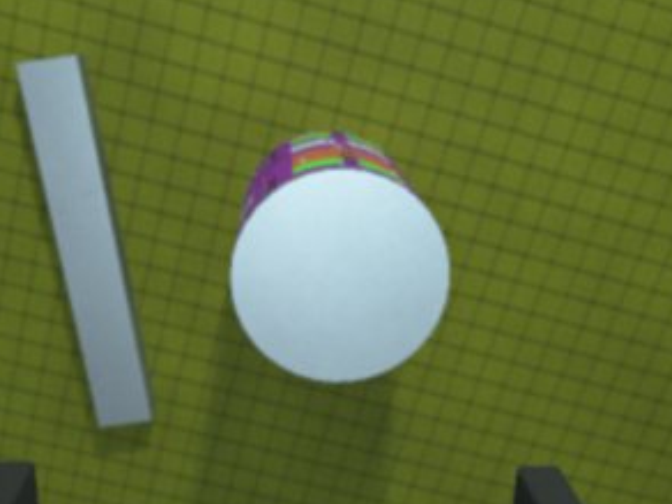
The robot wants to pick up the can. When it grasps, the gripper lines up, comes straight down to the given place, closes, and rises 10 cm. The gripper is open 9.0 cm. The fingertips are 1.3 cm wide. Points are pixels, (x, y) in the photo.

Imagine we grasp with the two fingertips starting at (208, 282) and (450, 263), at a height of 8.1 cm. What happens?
It's held firmly, and lifts cleanly.
